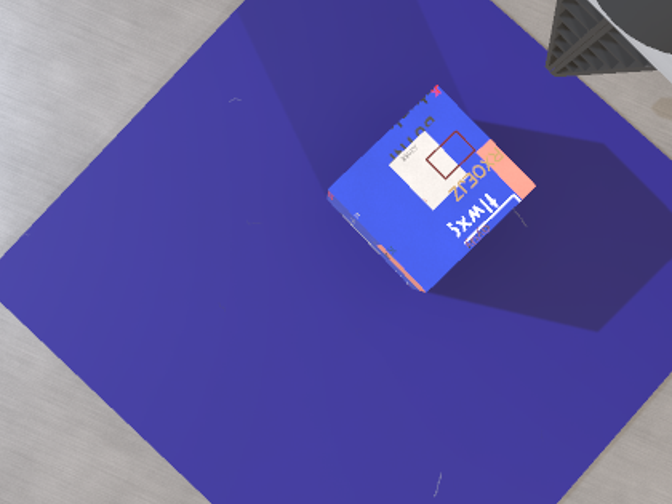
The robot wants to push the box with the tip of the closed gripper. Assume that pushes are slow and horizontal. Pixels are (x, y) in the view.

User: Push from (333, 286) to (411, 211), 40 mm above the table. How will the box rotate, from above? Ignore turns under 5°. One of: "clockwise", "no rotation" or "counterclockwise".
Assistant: no rotation
